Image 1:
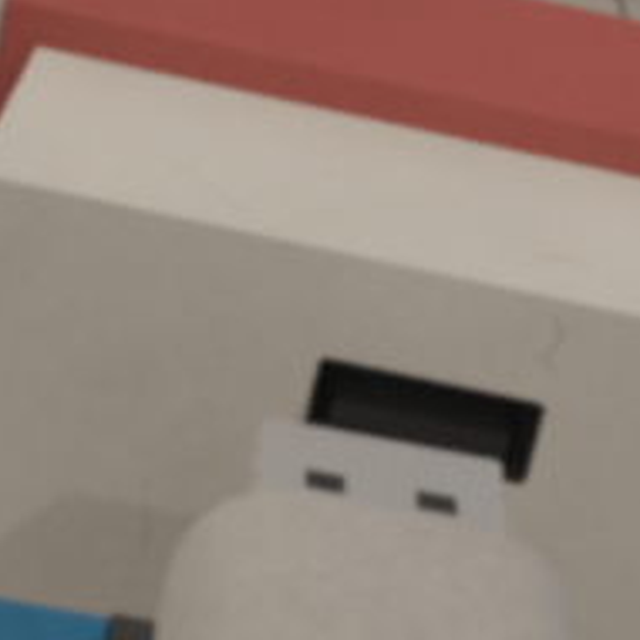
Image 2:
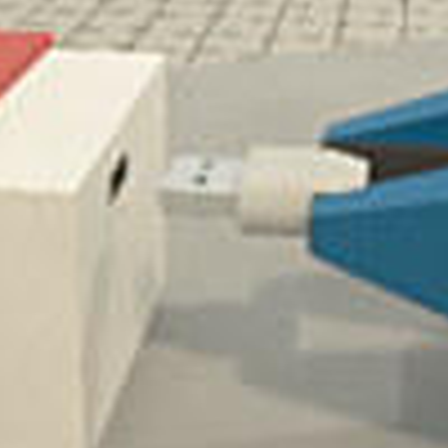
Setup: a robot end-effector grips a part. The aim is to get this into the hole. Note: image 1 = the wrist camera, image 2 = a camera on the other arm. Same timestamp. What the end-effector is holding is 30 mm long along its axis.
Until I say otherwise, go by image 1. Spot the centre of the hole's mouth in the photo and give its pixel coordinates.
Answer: (423, 421)

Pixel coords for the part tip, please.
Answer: (373, 479)

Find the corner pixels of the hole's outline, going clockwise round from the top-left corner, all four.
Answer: (319, 355), (547, 403), (525, 486), (299, 439)

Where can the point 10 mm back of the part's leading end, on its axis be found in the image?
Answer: (370, 584)

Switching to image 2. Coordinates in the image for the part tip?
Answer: (167, 184)

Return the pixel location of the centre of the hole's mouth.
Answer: (118, 177)

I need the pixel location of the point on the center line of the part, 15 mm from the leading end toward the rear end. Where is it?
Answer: (265, 190)

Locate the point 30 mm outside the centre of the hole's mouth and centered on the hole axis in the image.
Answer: (309, 190)

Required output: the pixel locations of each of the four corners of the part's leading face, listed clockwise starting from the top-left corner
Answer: (175, 155), (176, 181), (160, 214), (159, 187)

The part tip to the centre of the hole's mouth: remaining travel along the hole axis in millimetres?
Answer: 8.5 mm

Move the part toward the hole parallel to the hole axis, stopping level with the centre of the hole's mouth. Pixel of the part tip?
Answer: (114, 180)

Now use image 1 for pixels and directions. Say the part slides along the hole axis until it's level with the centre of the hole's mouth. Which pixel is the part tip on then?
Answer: (373, 400)

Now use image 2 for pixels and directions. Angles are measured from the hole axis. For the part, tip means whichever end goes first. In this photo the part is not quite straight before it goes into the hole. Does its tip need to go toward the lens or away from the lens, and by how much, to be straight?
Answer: Toward the lens, 2°

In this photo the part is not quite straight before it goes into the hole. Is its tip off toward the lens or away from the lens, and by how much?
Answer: Away from the lens, 2°

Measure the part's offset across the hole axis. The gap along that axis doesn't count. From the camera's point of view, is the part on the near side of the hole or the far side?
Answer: The near side.

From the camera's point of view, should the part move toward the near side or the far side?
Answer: Toward the far side.

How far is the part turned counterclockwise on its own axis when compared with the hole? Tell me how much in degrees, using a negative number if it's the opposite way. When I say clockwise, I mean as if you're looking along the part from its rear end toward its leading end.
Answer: 2

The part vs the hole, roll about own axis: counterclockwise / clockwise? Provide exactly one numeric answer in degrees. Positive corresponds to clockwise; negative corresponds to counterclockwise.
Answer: -2
